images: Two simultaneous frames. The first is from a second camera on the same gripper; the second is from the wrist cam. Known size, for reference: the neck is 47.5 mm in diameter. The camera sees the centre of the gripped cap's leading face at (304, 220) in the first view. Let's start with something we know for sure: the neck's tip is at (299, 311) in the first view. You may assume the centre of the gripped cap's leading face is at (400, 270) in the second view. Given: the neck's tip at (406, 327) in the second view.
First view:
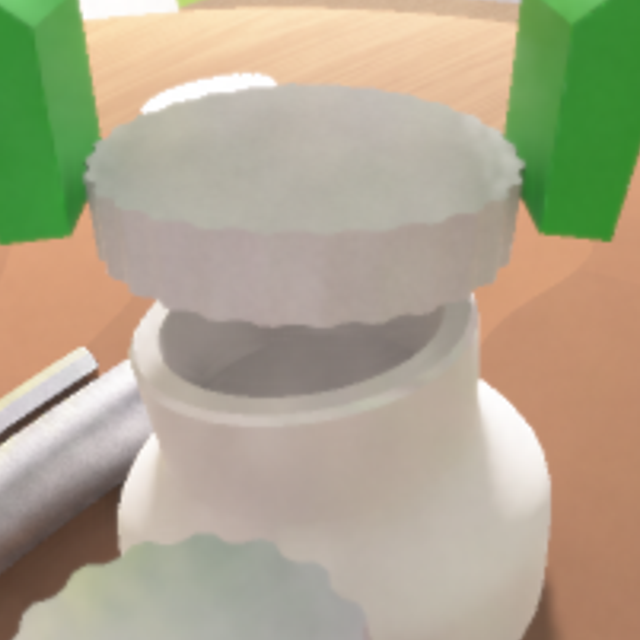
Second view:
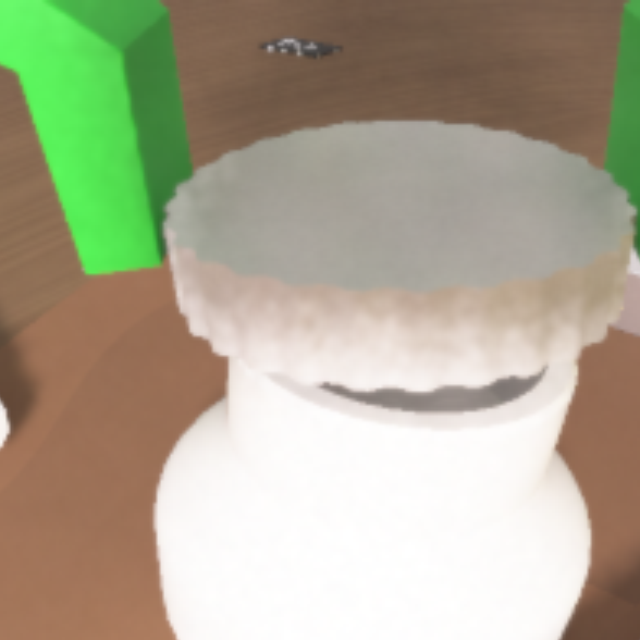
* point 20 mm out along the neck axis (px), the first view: (274, 180)
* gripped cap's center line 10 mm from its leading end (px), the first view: (303, 153)

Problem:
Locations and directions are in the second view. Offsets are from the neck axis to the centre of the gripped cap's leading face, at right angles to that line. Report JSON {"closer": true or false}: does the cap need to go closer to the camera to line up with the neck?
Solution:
{"closer": false}

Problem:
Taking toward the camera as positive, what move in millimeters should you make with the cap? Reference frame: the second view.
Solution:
-5.1 mm
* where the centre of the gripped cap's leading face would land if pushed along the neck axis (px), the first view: (316, 291)
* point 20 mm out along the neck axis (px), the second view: (429, 196)

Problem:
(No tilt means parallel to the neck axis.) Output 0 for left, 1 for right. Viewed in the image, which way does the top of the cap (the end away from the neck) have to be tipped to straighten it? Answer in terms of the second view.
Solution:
1
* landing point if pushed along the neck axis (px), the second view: (388, 344)

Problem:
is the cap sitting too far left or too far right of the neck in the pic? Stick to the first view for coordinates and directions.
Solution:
too far right

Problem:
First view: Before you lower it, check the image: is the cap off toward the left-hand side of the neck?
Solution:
No
